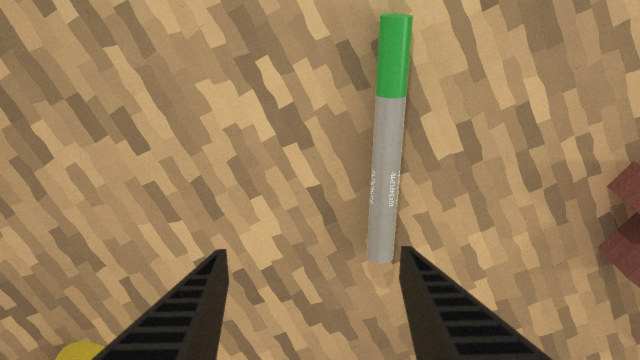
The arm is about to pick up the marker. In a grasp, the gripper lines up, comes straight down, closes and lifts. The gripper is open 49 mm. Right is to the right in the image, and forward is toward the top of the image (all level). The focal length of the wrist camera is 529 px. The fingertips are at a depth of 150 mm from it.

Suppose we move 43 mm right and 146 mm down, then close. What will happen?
It's held firmly, and lifts cleanly.

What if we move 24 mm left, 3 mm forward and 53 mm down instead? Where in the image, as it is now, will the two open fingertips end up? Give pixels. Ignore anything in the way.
[180, 179] and [312, 178]

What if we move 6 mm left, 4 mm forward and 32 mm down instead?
[220, 204] and [366, 202]

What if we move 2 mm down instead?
[228, 261] and [398, 258]

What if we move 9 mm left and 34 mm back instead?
[205, 359] and [363, 355]
